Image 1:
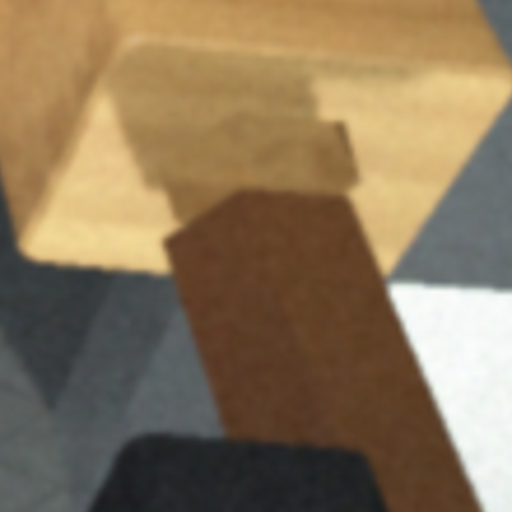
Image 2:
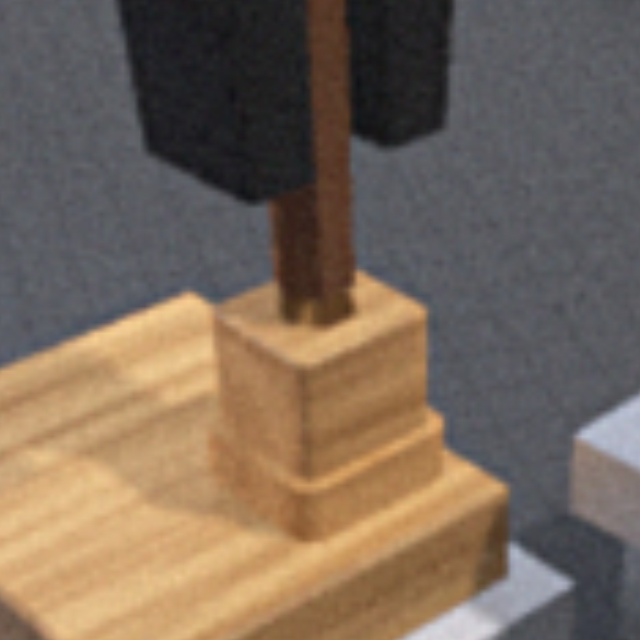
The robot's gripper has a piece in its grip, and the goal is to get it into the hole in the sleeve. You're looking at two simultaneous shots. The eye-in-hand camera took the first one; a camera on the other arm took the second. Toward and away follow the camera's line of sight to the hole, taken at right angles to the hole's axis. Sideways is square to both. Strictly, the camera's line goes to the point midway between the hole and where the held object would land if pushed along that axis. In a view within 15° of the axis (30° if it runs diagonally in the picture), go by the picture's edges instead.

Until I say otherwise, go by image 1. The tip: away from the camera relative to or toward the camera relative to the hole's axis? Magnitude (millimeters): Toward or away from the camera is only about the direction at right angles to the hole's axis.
0 mm

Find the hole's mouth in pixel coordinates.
[258, 174]

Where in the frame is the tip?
[264, 247]

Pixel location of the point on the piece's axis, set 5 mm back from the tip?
[296, 332]

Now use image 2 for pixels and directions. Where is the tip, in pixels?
[314, 281]

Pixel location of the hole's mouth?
[318, 308]

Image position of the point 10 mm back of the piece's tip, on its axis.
[310, 209]

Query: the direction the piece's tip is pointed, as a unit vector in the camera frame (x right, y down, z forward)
[-0.01, 0.83, 0.56]

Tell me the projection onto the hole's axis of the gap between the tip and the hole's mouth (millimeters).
4 mm

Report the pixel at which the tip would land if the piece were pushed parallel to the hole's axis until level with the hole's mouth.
[315, 312]

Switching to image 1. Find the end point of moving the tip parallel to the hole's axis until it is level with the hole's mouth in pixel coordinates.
[238, 179]
